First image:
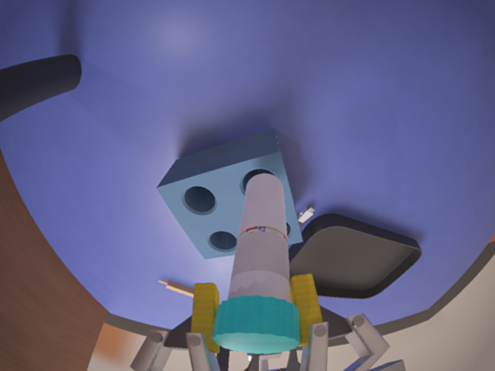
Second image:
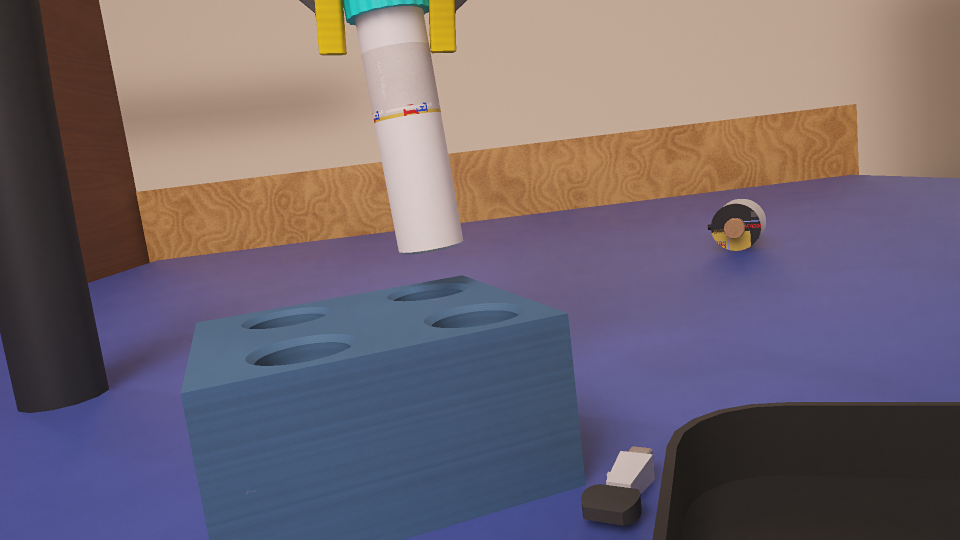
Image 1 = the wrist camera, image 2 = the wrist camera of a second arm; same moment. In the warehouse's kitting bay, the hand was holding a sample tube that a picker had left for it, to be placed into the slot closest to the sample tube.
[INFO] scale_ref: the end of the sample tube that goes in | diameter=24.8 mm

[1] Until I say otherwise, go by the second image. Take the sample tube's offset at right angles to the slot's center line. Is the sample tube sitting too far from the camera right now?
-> Yes

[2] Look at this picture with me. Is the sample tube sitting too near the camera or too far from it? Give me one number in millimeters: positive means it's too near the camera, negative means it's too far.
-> -7.0 mm

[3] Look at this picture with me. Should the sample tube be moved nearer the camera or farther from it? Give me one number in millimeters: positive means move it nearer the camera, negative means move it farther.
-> +7.0 mm

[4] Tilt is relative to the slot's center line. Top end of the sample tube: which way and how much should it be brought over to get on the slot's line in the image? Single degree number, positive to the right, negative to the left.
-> 3°

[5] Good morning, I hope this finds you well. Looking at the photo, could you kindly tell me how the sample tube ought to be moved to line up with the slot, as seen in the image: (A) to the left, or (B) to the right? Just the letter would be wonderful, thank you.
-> A

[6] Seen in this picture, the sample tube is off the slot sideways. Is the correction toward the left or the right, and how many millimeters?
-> Toward the left, 3.4 mm
